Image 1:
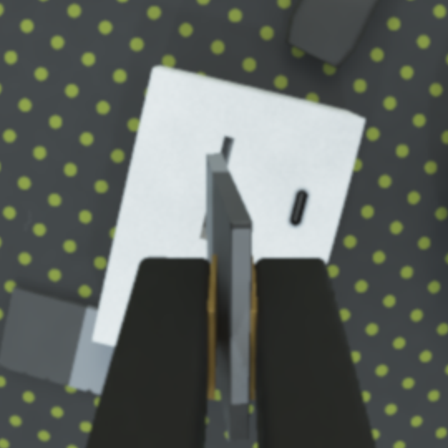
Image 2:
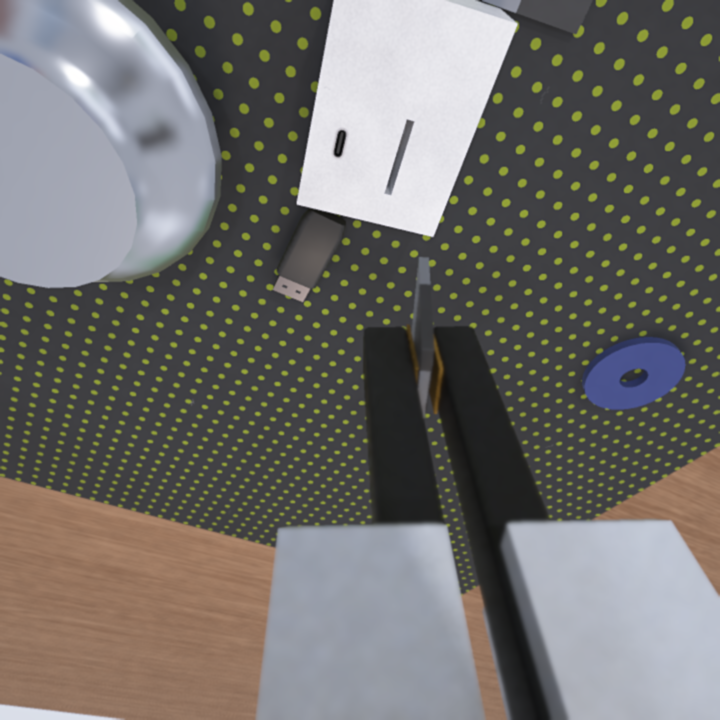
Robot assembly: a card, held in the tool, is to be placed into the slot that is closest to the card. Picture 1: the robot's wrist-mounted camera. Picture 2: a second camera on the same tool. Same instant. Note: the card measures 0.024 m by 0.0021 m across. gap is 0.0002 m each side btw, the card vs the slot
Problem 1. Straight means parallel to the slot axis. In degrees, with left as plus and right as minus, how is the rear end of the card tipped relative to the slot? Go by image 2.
+3°
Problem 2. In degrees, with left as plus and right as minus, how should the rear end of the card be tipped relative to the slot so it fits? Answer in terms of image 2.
-3°
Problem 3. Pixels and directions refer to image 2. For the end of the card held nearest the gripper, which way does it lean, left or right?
left
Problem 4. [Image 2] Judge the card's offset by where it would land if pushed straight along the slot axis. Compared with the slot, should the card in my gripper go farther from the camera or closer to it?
It should go closer to the camera.
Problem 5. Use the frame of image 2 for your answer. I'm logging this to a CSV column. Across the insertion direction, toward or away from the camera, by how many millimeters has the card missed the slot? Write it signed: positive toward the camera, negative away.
-6
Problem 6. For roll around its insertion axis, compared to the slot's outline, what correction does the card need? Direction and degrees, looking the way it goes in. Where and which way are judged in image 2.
Clockwise 14°
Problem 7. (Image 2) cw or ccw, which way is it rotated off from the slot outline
ccw
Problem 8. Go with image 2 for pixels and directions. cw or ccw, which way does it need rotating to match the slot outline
cw
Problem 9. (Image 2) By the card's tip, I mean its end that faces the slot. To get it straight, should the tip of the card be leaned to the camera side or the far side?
Lean it 5° to the camera side.
